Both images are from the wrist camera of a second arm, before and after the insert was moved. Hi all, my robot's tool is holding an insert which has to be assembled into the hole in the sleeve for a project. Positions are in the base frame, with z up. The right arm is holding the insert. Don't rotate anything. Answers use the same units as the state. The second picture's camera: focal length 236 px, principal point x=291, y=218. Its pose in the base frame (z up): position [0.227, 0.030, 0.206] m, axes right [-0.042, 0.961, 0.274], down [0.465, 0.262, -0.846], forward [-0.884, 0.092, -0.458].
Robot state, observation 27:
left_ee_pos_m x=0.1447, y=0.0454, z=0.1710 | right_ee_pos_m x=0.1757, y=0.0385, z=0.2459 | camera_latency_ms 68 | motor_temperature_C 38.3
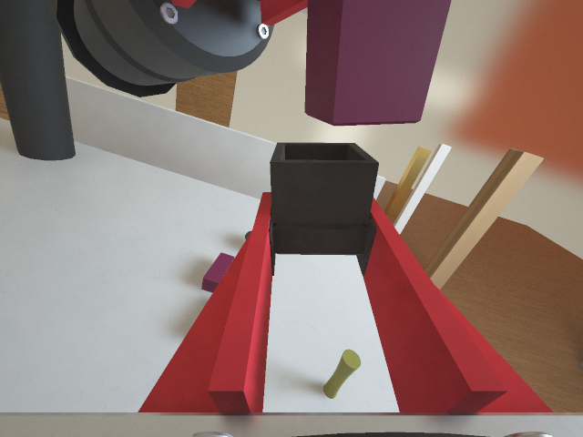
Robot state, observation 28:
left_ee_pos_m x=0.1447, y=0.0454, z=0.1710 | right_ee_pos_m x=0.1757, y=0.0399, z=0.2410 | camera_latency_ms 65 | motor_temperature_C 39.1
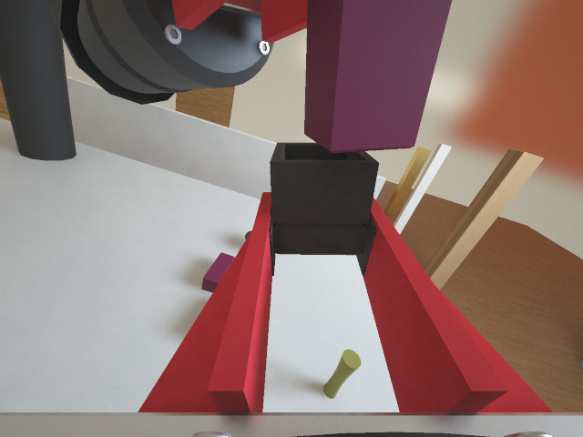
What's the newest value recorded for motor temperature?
39.1 C
